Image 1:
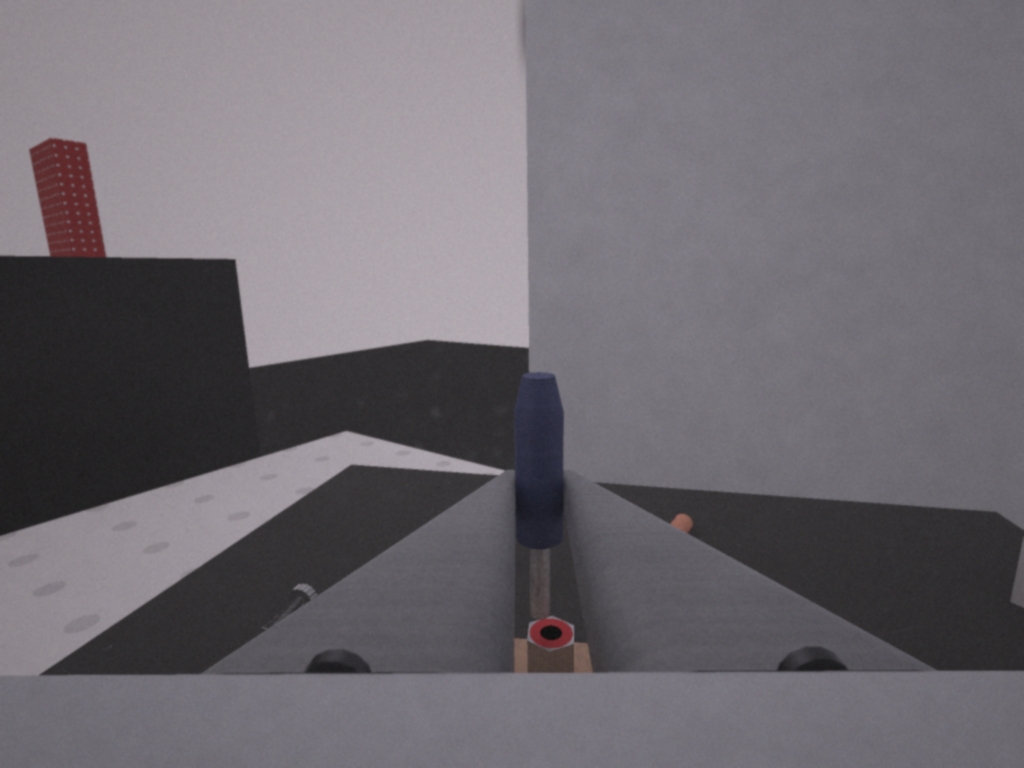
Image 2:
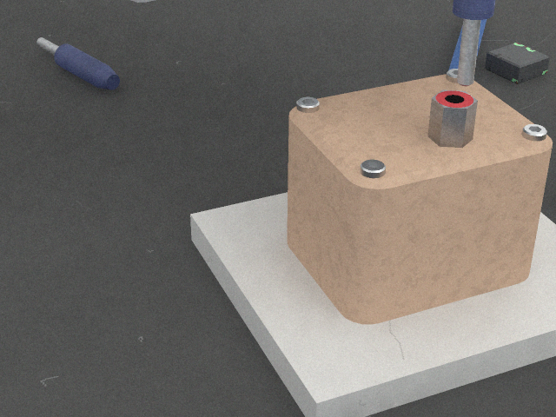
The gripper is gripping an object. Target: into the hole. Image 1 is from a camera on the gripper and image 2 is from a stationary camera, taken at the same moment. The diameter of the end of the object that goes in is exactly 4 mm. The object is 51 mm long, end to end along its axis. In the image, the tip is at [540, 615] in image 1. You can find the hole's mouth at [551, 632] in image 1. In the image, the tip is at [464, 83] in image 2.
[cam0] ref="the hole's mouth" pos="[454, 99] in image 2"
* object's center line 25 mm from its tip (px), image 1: [539, 504]
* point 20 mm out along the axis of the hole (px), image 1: [550, 545]
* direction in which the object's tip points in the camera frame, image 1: [0.02, 0.98, 0.22]
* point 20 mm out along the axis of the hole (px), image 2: [463, 20]
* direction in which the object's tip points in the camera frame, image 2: [0.00, 0.84, 0.54]
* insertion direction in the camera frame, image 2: [-0.01, 0.84, 0.54]
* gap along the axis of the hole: 4 mm
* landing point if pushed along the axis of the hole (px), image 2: [463, 97]
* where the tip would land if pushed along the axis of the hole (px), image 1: [540, 631]
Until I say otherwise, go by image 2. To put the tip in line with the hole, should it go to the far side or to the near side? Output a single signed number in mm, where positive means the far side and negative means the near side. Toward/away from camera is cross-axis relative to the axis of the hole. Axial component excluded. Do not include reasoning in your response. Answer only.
-1
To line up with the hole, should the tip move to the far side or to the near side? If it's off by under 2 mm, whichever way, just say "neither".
neither
